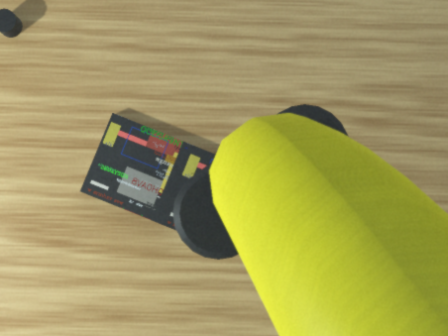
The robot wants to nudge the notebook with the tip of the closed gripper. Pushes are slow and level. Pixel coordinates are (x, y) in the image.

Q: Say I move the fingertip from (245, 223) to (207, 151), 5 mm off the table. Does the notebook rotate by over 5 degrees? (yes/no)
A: yes

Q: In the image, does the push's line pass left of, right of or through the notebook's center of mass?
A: Right of it

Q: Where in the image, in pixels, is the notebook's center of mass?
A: (157, 176)

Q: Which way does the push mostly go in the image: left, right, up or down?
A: up
